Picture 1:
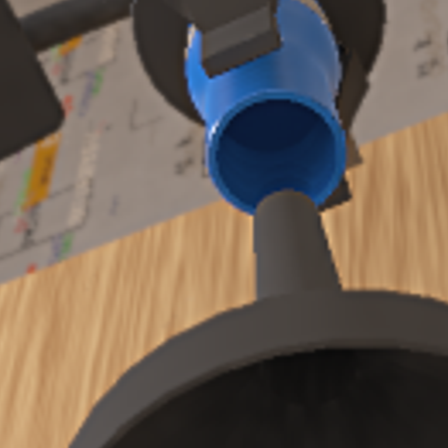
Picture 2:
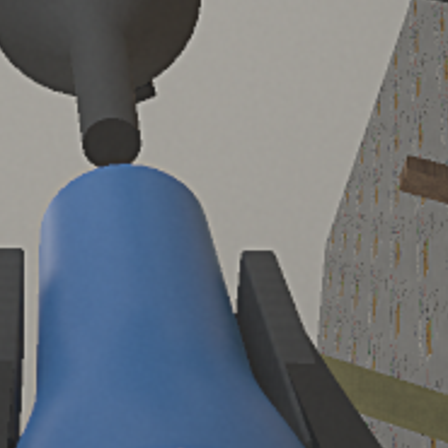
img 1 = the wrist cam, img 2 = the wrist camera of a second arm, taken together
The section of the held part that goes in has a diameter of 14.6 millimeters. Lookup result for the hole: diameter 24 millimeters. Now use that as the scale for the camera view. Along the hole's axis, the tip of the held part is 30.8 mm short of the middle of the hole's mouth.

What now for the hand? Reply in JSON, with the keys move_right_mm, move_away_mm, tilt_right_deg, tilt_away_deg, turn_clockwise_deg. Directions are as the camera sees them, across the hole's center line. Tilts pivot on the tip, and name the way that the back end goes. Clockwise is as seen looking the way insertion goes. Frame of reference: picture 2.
{"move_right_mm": 0.0, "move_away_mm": 0.0, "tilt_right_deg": 0, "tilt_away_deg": 0, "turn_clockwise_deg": 0}
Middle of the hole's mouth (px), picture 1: (276, 156)
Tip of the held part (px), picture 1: (287, 221)
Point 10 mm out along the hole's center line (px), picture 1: (279, 175)
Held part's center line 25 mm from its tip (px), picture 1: (297, 288)
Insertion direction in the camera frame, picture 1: [0.00, -0.33, 0.94]
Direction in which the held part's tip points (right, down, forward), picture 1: [0.00, -0.33, 0.94]
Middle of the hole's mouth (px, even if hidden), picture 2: (123, 236)
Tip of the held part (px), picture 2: (111, 144)
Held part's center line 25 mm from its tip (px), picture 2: (104, 89)
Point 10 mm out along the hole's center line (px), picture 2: (119, 202)
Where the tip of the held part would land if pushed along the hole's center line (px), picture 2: (123, 236)
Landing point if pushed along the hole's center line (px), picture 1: (276, 156)
